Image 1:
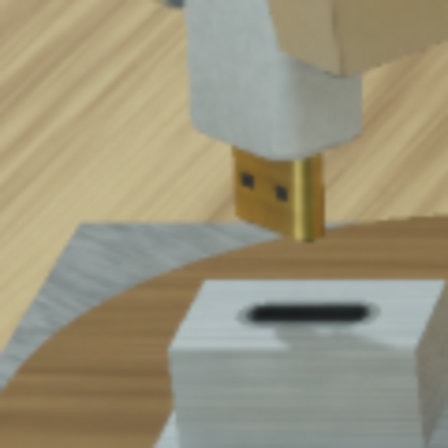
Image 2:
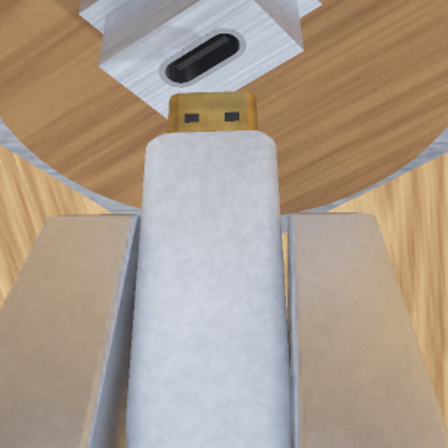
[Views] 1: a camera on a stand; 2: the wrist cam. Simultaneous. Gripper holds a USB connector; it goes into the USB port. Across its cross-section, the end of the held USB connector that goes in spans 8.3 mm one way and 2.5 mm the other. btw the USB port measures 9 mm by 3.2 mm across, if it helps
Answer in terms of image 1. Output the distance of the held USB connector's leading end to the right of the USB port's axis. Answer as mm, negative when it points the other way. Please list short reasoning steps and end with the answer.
Tip at (279, 227), USB port at (308, 314)
Gap along the axis ≈ 6.7 mm
Pushed straight in, it lands at (288, 314)
Its miss has a component of 19.6 px to the left
Scale that way ≈ 14.36 px/mm
Offset = 19.6 / 14.36 = 1.4 mm
Answer: -1.4
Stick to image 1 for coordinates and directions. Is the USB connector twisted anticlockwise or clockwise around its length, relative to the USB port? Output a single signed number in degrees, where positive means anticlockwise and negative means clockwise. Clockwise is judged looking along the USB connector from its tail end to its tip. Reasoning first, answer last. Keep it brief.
Across its tip, its midline runs from (266, 231) to (293, 222)
Matched to the USB port, that would run from (276, 233) to (283, 220)
So it's rolled about 37° clockwise
Answer: -37
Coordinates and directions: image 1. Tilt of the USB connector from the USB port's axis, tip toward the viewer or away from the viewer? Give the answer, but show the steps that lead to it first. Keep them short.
If it were straight, the USB connector would be seen about 67° from end-on
It's seen about 69° from end-on
Its tail end leans 69 - 67 = 2° away from the viewer, so its tip points toward the viewer
Answer: Toward
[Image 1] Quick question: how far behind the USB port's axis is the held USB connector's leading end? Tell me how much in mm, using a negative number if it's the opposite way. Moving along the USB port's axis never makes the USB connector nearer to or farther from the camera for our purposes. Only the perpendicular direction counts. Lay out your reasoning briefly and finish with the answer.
Image 1: tip at (279, 227), USB port at (308, 314)
Image 2: tip at (212, 98), USB port at (202, 58)
Let g be the gap along the axis, d the offset away from image 1's camera, and s the offset to the right in image 1
s ≈ -1.4 mm
In image 1 it looks 6.3 mm out along the axis: 0.91 g + 0.41 d = 6.3
In image 2 it looks 1.0 mm across the axis (right is positive): 0.82 d - 0.58 s = 1.0
Solving: g = 6.8 mm, d = 0.2 mm
Answer: 0.2
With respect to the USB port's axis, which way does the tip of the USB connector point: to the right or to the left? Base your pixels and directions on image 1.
Left
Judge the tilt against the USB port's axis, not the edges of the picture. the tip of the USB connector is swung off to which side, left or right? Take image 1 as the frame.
left
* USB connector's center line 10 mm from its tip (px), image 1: (275, 91)
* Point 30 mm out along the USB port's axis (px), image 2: (201, 328)
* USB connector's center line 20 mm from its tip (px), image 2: (212, 291)
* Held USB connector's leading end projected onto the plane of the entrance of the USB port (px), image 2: (212, 51)
